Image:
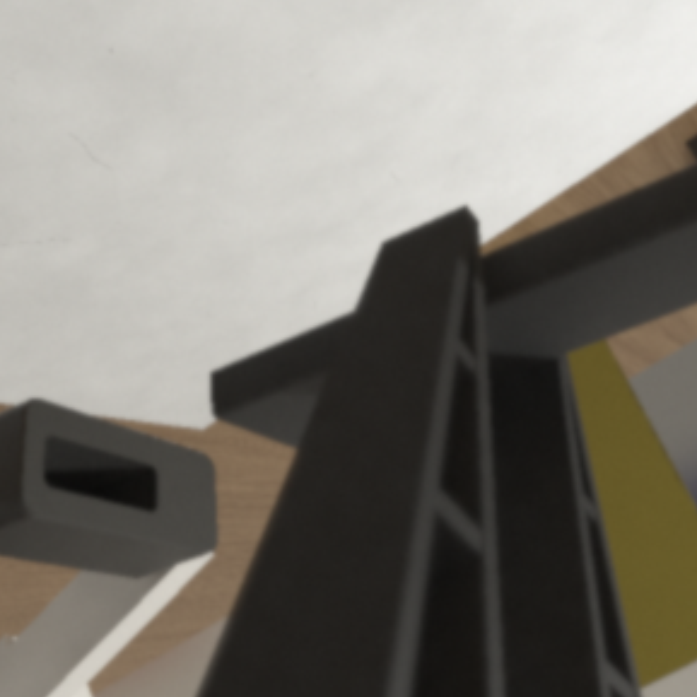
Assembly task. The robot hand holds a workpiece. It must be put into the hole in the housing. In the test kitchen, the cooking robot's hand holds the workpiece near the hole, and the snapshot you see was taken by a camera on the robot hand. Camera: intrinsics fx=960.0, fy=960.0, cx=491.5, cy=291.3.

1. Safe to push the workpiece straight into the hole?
Yes. It's lined up and straight, so push it straight in.
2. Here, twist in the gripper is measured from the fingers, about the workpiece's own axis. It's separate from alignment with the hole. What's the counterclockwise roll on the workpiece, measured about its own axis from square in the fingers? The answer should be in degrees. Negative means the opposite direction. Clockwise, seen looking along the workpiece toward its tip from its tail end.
21
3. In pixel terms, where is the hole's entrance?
(104, 475)
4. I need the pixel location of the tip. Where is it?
(261, 413)
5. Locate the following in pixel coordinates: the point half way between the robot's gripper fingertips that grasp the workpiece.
(477, 294)
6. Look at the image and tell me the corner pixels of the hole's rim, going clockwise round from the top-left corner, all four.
(45, 433), (157, 466), (157, 514), (42, 486)
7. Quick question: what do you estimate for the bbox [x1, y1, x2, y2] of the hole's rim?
[42, 433, 157, 514]
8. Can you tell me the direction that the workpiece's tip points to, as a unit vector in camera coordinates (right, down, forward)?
[-0.88, 0.36, 0.32]
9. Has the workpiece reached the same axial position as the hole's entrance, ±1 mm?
No
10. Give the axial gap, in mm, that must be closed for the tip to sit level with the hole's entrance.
30 mm
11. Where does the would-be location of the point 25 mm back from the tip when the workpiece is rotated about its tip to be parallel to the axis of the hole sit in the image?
(412, 353)
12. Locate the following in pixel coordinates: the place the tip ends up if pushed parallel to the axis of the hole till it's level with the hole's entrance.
(104, 476)
